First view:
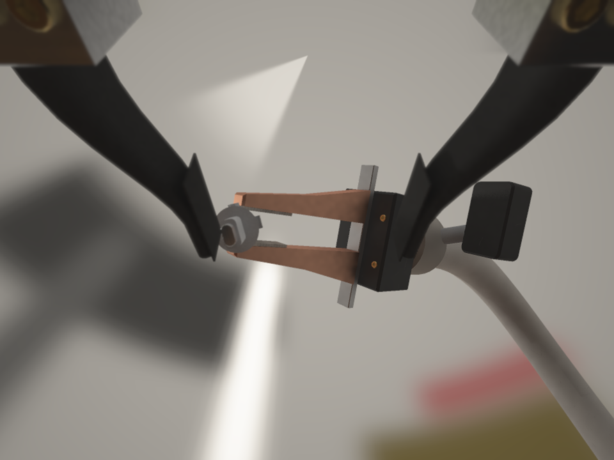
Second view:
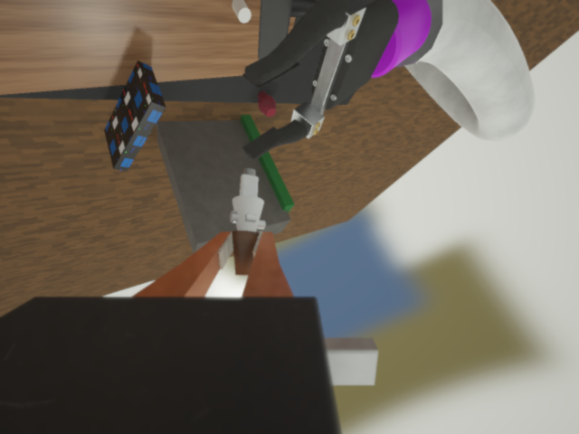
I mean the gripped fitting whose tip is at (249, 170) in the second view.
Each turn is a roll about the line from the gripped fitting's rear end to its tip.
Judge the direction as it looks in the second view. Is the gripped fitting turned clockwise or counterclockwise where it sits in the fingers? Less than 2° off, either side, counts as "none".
Clockwise
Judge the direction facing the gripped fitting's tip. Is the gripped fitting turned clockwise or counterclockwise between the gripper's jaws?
Counterclockwise
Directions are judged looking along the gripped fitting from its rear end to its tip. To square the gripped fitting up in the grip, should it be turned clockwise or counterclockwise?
Counterclockwise
